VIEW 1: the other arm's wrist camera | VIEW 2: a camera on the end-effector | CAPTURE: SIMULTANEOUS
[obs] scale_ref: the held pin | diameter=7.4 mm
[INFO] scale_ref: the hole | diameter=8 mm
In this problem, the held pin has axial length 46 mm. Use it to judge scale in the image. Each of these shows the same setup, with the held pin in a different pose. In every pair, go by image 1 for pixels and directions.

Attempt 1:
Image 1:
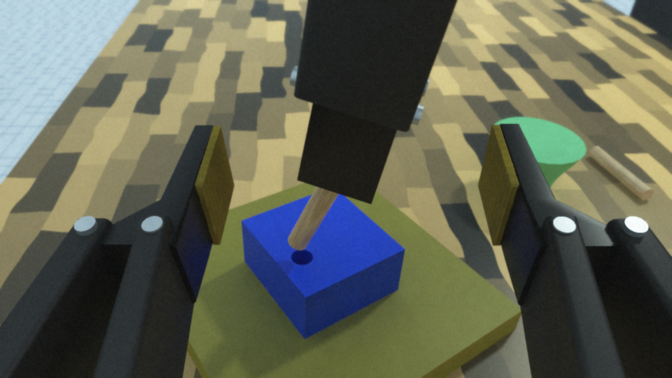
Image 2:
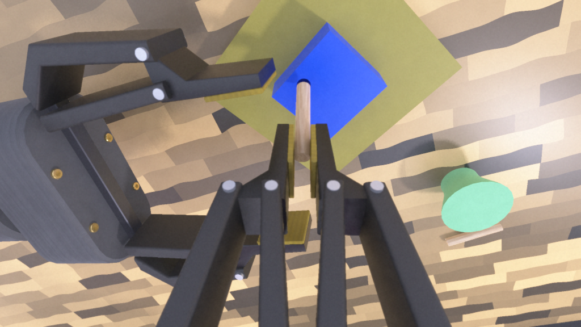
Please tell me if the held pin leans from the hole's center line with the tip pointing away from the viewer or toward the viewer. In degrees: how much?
Away, 7°
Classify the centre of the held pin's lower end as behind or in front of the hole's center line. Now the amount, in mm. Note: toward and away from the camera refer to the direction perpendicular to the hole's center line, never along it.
Behind, 0.3 mm
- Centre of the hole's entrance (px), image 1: [302, 257]
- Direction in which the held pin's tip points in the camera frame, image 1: [-0.40, 0.67, 0.62]

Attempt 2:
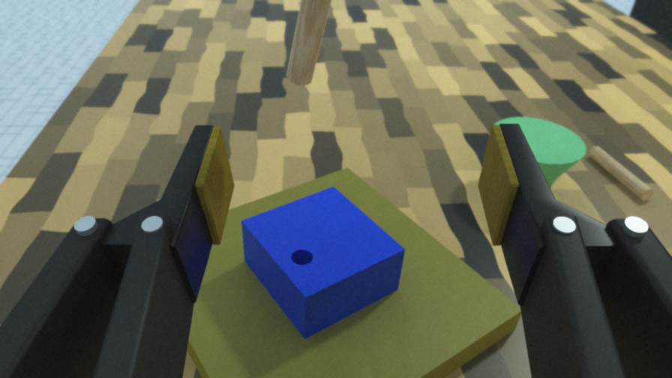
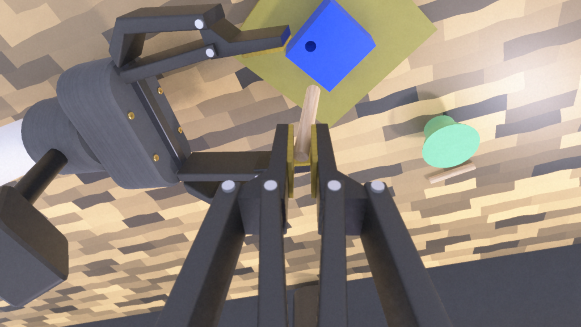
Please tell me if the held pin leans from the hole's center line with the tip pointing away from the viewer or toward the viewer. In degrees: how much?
Away, 12°
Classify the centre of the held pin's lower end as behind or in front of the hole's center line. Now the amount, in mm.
Behind, 0.6 mm
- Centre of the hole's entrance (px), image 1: [302, 257]
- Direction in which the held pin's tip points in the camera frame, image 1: [-0.23, 0.65, 0.72]

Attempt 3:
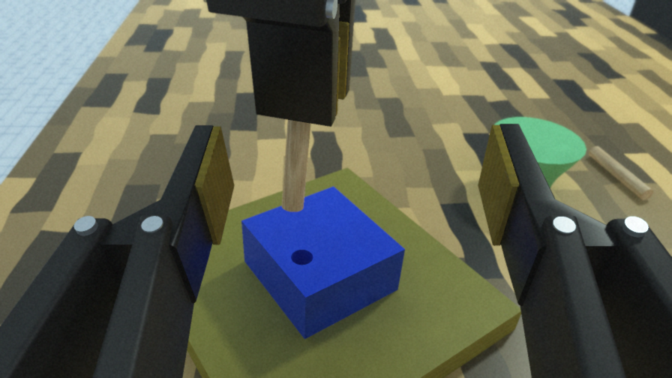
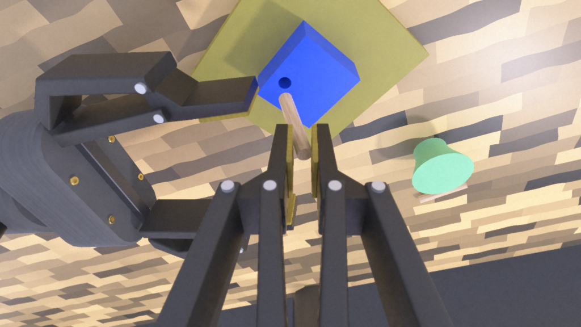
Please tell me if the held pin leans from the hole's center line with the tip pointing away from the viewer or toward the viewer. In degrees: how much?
Toward, 10°
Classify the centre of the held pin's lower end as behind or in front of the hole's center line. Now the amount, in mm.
Behind, 1.1 mm
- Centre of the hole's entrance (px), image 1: [302, 257]
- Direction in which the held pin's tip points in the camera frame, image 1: [-0.11, 0.89, 0.44]
